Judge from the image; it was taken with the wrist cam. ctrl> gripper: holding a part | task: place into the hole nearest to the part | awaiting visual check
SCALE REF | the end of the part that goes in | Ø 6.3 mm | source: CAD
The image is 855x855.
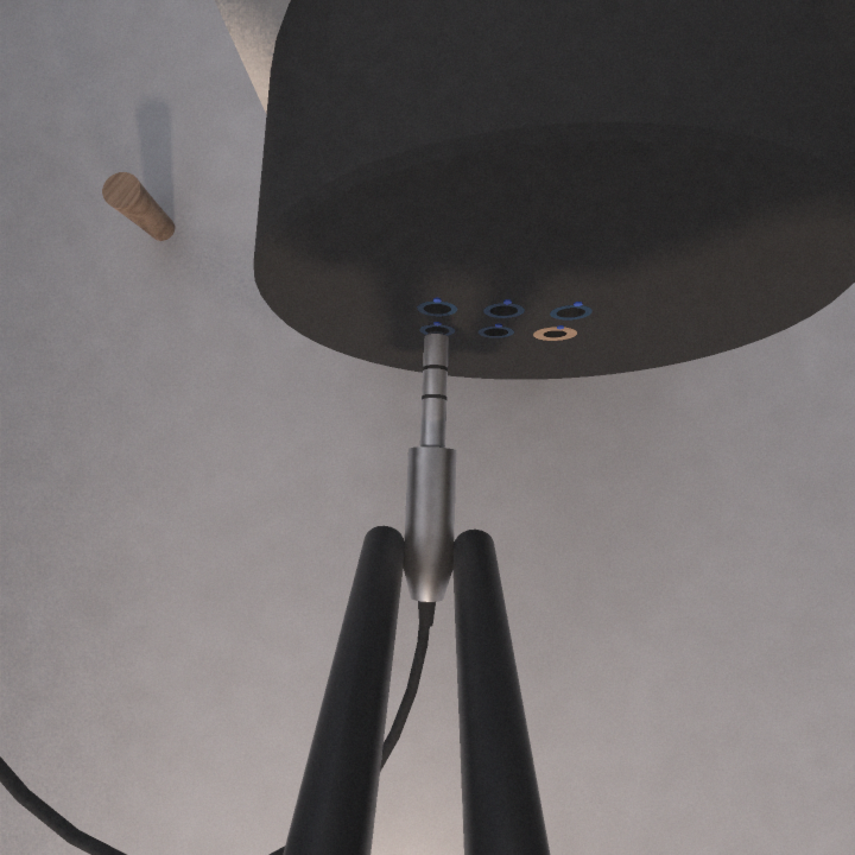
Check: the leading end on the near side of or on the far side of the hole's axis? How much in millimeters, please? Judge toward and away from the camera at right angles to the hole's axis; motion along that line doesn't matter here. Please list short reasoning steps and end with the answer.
Leading end at (436, 334), hole at (437, 308)
Gap along the axis ≈ 6.4 mm
Pushed straight in, it lands at (437, 310)
Its miss has a component of 1.9 px to the far side
Scale that way ≈ 1.42 px/mm
Offset = 1.9 / 1.42 = 1.3 mm
=> Far side, 1.3 mm
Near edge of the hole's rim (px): (437, 303)
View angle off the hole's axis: 69°
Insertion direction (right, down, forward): [0.04, -0.99, 0.13]
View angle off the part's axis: 70°
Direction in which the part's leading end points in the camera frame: [0.04, -0.99, 0.16]
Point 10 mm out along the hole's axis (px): (435, 346)
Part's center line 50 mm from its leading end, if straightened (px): (429, 531)
